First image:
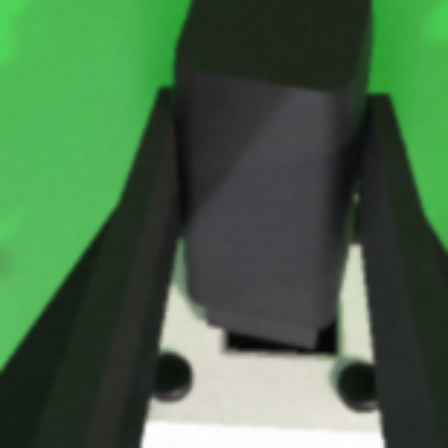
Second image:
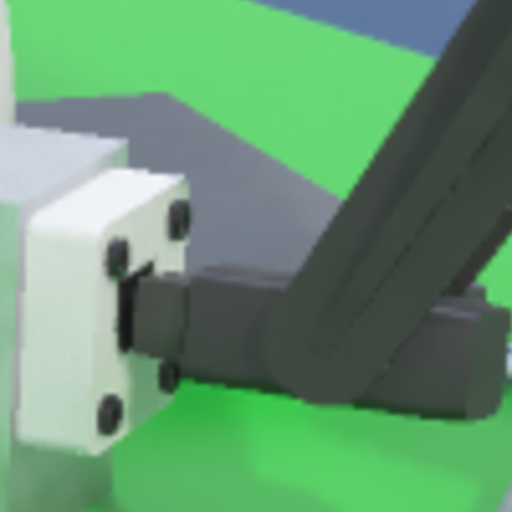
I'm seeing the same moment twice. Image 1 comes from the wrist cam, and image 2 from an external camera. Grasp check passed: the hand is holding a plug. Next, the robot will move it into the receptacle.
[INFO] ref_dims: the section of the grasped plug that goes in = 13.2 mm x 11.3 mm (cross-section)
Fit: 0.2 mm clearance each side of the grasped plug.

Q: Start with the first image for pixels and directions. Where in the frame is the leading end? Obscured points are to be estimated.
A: (269, 298)
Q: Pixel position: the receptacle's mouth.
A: (282, 311)
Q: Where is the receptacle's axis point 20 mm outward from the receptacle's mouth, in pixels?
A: (286, 217)
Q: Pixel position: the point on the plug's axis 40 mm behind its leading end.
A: (273, 87)
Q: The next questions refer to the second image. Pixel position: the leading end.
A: (149, 313)
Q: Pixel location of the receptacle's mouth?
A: (134, 309)
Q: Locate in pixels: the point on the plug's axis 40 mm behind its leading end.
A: (422, 354)
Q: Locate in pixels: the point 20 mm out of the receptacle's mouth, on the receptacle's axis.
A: (268, 331)
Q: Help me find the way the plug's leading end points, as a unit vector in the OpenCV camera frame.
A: [-0.85, -0.14, 0.50]
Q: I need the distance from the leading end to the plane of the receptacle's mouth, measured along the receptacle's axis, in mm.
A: 1.6 mm
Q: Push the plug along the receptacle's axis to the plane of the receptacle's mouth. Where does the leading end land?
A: (138, 311)
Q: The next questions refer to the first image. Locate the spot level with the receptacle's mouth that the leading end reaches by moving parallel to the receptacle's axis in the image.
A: (269, 305)
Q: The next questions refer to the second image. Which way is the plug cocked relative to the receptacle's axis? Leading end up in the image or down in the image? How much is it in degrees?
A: 0 degrees
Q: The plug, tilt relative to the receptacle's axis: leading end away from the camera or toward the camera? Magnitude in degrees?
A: 0 degrees
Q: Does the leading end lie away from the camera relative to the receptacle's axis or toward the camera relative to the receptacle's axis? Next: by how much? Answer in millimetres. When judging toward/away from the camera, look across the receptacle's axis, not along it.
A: Away, 1.8 mm
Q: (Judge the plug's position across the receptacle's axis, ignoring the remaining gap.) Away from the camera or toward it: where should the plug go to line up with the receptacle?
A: Toward it
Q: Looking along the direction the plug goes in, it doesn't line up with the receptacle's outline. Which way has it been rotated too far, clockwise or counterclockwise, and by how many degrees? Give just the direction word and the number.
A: clockwise 11
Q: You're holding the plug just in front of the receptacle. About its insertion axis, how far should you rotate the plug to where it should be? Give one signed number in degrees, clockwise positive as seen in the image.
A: -11°
